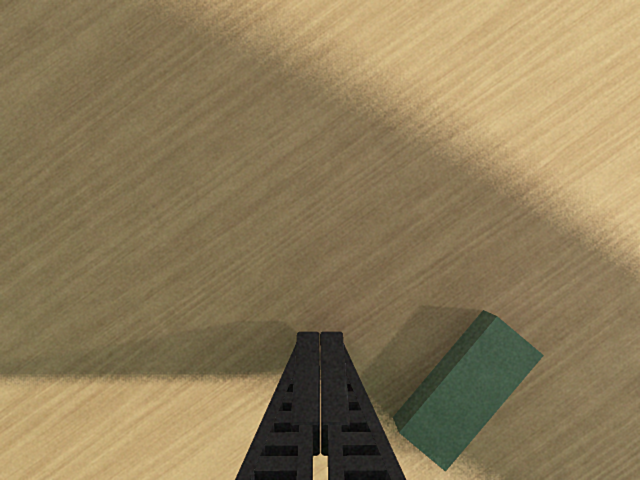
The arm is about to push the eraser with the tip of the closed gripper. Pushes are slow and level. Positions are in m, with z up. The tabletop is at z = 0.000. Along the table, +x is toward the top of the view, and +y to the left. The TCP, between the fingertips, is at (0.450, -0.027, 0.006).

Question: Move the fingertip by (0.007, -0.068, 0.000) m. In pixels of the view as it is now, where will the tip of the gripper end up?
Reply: (517, 327)

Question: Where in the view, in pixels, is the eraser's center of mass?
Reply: (465, 387)

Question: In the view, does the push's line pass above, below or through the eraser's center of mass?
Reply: Above it

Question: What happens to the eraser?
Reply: It slides, and turns clockwise by about 35° (seen from above).
